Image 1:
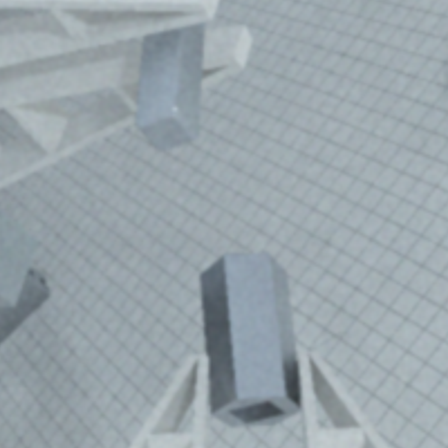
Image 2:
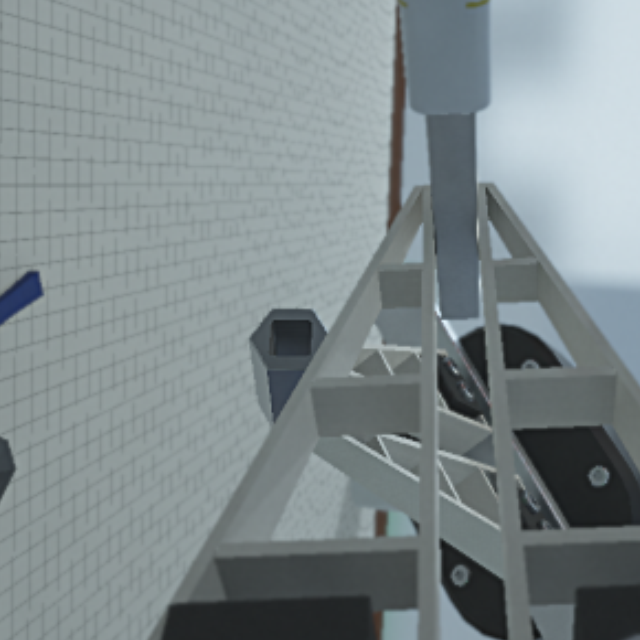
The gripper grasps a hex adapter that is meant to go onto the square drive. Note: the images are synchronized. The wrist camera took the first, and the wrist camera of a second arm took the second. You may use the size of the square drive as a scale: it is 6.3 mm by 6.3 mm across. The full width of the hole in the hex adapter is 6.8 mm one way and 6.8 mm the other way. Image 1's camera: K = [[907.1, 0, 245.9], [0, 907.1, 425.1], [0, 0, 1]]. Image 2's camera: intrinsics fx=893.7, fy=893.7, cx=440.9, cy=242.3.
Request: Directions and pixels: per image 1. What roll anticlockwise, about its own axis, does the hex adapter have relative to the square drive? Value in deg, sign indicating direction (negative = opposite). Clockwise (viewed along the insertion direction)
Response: -1
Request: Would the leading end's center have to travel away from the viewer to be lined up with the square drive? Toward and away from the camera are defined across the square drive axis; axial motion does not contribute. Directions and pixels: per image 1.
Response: no
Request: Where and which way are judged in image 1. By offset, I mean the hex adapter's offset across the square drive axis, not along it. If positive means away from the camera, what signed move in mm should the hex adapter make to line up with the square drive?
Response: -25.2 mm
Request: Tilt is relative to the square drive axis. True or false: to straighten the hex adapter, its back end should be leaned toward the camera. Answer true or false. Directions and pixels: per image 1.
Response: true
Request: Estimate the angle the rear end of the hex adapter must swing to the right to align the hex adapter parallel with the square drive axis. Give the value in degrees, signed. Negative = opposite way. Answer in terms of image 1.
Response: -7
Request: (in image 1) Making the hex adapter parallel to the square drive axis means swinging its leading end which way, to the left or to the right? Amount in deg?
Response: right, 7°
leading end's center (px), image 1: (243, 271)
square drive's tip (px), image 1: (166, 134)
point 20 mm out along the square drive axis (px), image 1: (157, 260)
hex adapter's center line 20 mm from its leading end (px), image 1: (255, 391)
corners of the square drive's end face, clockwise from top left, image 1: (138, 127), (174, 114), (194, 141), (160, 153)
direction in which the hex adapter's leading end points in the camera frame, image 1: [-0.09, -0.94, 0.34]
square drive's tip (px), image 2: (459, 305)
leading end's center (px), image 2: (290, 337)
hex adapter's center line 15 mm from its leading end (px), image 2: (294, 381)
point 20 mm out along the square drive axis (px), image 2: (462, 372)
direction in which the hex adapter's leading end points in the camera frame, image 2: [0.10, -0.60, -0.79]
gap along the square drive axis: 3.3 mm
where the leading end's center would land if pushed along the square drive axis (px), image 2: (287, 326)
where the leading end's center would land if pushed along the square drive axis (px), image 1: (243, 254)
